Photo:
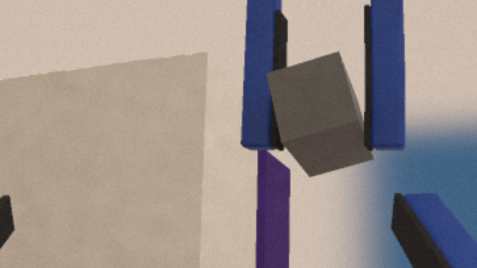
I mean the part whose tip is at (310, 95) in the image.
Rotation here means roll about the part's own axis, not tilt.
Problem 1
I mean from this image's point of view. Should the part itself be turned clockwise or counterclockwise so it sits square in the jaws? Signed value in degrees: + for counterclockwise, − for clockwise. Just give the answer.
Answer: -16
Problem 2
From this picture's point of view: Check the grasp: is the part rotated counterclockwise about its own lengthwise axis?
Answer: yes
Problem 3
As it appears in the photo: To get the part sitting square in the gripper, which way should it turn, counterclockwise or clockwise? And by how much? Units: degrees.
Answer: 16 degrees clockwise
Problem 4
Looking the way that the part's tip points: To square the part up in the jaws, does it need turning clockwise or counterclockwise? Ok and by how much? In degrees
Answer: 16 degrees counterclockwise
